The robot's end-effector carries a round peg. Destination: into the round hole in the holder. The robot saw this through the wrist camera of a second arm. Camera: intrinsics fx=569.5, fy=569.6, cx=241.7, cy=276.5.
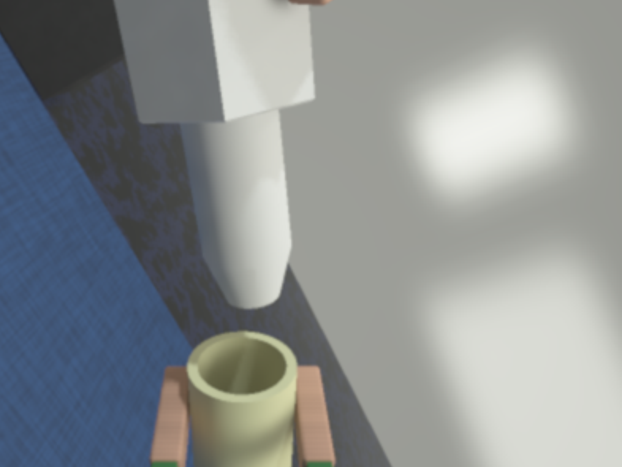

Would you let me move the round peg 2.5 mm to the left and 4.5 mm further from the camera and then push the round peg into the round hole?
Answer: Not yet. That move goes the wrong way. Tilt the round peg's back end 7.2° to the right and 3.3° nearer to the camera, pivoting on its tip. Shift the round peg 2.5 mm to the left and 4.5 mm nearer to the camera. Then push it straight in.
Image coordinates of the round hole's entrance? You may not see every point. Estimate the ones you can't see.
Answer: (242, 364)
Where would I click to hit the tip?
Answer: (253, 294)
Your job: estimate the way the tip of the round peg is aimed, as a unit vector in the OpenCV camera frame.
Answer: [0.12, 0.88, 0.45]
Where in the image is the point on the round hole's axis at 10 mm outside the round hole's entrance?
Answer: (242, 331)
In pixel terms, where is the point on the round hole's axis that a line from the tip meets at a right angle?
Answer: (242, 305)
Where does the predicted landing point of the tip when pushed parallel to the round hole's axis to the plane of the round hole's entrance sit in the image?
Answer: (252, 352)
